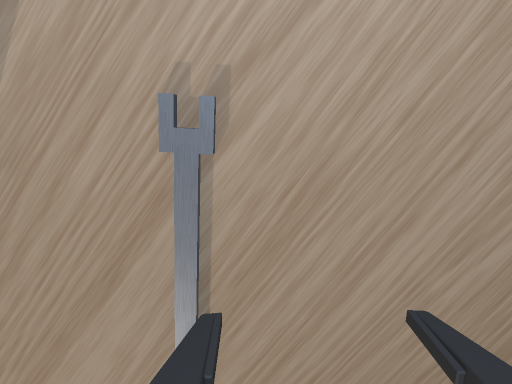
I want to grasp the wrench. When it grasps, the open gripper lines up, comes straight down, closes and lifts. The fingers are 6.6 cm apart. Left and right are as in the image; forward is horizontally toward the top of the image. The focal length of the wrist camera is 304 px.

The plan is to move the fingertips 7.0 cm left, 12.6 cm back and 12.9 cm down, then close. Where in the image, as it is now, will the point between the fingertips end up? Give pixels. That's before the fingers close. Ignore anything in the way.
(196, 350)

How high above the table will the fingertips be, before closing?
0.4 cm

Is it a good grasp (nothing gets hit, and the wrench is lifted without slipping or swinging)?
No.

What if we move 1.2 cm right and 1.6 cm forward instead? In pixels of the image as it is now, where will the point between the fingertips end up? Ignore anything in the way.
(349, 274)

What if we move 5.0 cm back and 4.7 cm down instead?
(292, 343)
